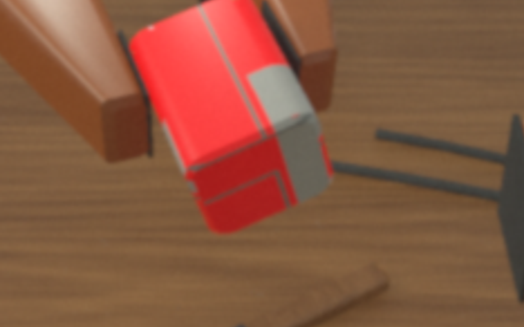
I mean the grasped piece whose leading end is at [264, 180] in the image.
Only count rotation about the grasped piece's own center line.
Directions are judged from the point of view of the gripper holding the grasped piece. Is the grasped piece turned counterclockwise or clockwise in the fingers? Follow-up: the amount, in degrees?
clockwise, 15.6°
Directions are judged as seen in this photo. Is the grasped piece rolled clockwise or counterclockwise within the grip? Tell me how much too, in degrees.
counterclockwise, 15.6°
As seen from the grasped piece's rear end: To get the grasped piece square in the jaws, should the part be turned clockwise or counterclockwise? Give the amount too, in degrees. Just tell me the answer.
counterclockwise, 15.6°
